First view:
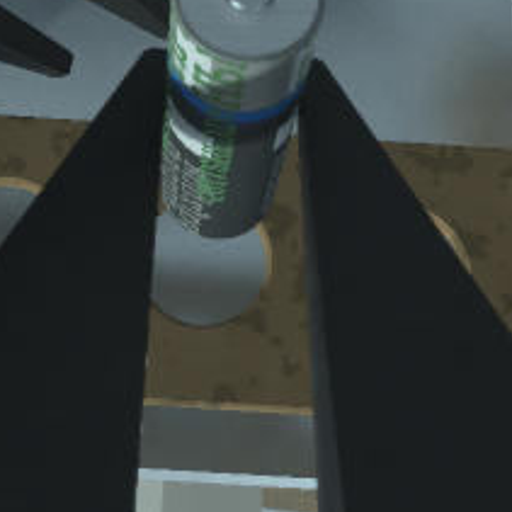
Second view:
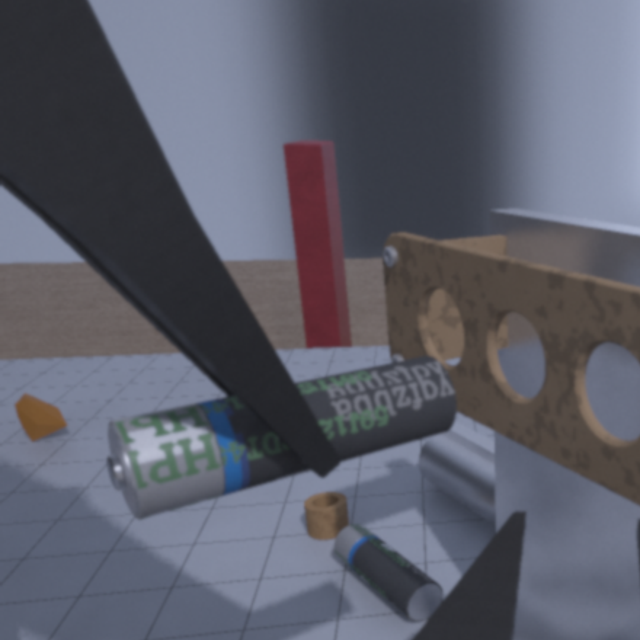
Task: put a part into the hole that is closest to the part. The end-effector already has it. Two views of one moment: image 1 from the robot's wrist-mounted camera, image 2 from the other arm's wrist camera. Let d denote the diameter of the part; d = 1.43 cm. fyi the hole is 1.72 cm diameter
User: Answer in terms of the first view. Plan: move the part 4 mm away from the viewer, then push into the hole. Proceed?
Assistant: Not yet. That move goes the wrong way. Move the part 4 mm toward the viewer. Then guide it straight in.
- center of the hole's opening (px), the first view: [202, 257]
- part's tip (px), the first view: [218, 183]
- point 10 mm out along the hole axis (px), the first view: [206, 233]
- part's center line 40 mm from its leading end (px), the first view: [241, 40]
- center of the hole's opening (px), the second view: [514, 356]
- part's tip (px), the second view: [436, 394]
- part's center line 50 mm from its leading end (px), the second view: [121, 471]
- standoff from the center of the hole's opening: 17 mm
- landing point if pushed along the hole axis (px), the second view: [512, 375]
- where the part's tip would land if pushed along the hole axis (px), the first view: [210, 228]
